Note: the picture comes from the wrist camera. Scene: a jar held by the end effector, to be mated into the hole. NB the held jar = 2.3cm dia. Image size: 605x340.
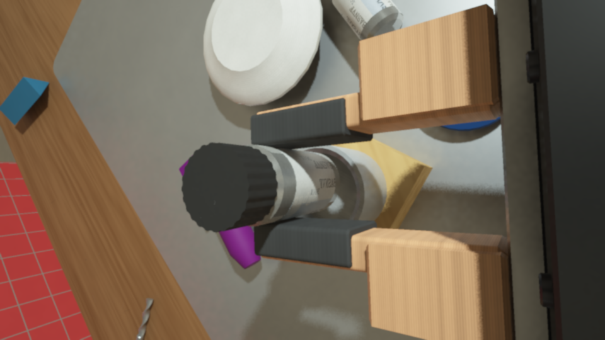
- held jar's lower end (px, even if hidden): (314, 182)
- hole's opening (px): (316, 193)
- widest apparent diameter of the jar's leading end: 48 px
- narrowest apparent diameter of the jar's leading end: 43 px
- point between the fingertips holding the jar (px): (271, 184)
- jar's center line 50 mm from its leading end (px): (229, 186)
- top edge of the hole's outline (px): (313, 153)
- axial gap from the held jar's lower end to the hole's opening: 1.1 mm
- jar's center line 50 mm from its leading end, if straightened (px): (228, 186)
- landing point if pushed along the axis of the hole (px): (316, 181)
